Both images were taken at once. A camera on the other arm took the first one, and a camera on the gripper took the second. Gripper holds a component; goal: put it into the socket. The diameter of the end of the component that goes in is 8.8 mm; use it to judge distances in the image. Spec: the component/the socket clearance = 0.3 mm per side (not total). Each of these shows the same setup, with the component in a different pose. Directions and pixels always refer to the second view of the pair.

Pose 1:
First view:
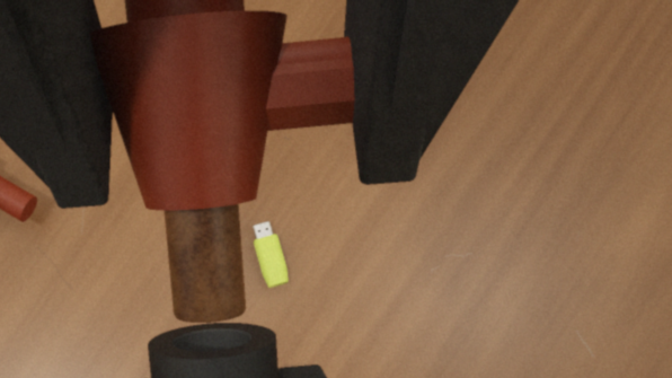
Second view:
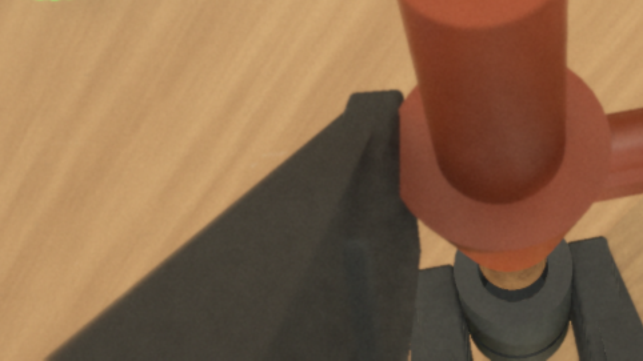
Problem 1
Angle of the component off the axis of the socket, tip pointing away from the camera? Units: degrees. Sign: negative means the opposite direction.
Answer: 0
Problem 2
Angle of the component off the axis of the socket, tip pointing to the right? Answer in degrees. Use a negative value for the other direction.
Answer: 0
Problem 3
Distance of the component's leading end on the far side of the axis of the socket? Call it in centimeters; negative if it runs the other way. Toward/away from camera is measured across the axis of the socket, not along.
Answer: 0.00
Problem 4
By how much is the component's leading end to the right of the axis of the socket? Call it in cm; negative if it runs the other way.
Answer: 0.01
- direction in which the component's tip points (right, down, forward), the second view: [0.07, 0.57, 0.82]

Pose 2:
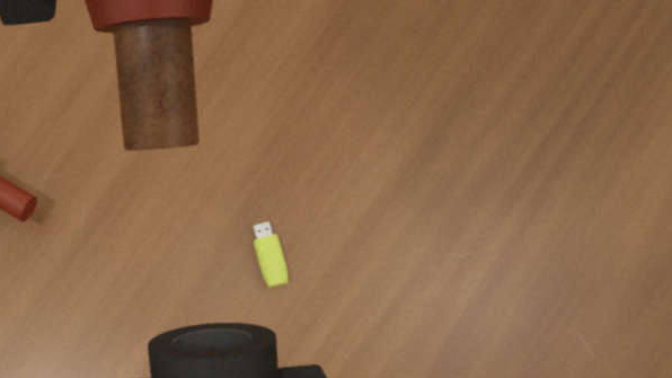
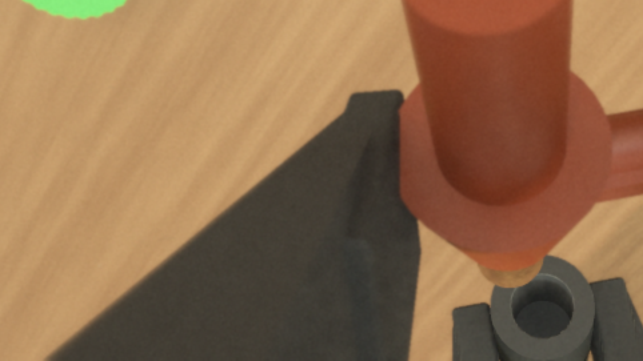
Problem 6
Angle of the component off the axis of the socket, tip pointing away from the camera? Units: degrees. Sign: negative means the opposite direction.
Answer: 0
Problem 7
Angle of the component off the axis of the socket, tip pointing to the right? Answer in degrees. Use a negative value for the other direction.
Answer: -1
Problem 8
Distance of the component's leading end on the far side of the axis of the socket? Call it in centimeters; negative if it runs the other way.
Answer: 0.00
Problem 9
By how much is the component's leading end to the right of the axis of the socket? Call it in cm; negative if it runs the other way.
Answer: -0.40
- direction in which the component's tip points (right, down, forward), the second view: [0.05, 0.56, 0.83]

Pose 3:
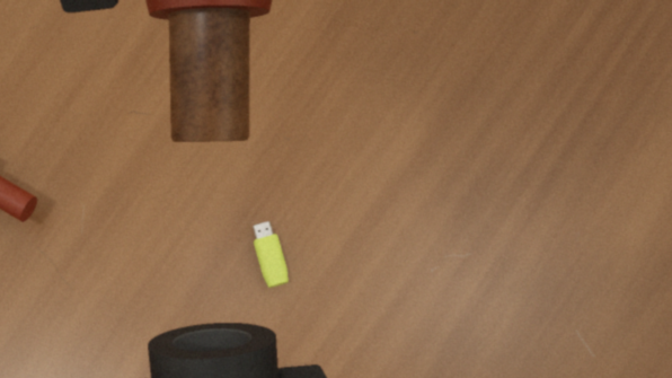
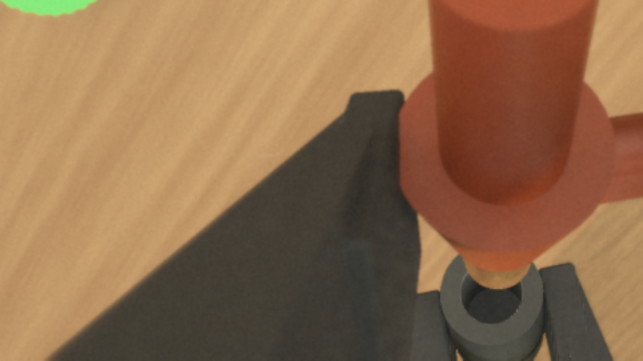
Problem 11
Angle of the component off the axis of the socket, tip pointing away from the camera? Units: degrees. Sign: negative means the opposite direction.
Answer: 0
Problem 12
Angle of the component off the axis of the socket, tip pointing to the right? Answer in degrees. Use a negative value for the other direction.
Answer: -4
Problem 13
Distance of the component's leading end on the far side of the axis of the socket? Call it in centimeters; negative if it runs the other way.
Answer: -0.26
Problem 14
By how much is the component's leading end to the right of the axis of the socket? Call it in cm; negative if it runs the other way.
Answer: 0.16
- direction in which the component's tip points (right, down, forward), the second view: [-0.01, 0.57, 0.82]

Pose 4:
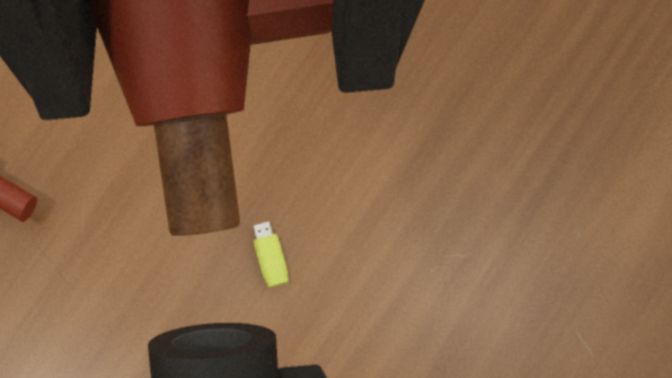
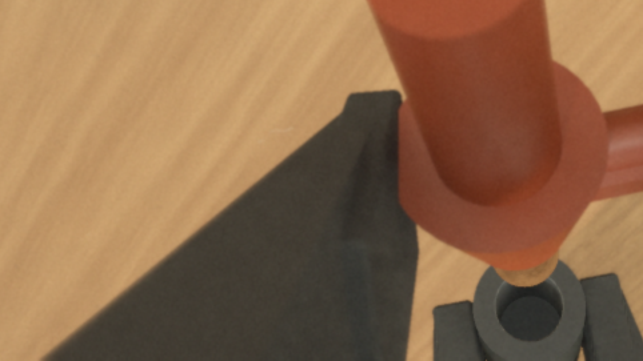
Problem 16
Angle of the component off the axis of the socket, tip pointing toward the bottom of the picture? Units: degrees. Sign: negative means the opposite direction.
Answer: 2
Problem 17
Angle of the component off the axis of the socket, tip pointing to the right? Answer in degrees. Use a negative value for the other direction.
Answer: 4
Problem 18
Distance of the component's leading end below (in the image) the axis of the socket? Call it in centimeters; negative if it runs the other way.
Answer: -0.34
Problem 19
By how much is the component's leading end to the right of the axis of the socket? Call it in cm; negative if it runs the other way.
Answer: -0.02
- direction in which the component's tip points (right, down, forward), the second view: [0.13, 0.55, 0.82]

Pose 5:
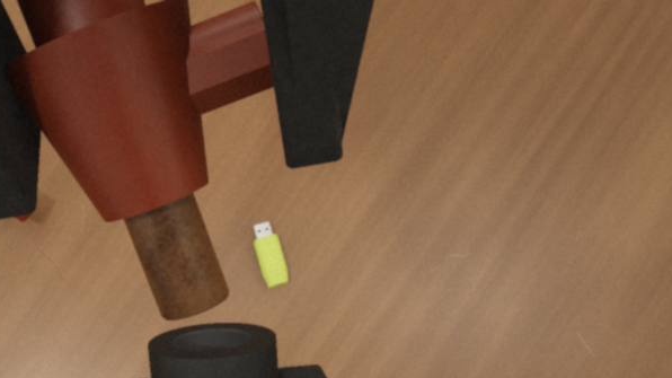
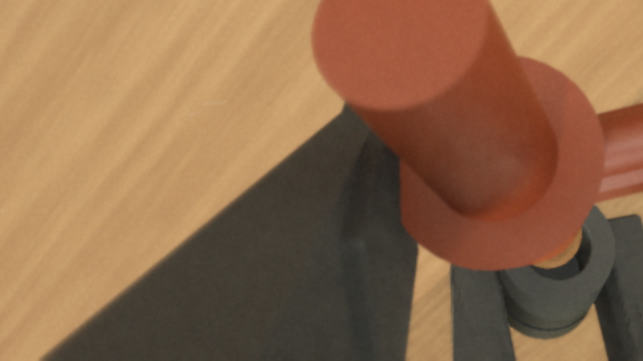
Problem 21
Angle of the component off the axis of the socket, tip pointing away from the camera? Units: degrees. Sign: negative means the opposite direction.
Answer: 9
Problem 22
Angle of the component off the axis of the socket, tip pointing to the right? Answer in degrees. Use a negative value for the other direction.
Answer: 13
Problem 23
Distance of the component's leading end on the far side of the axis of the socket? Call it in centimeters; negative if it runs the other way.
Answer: -0.05
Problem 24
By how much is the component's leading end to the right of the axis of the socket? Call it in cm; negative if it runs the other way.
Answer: -0.15
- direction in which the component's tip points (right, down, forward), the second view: [0.23, 0.45, 0.86]
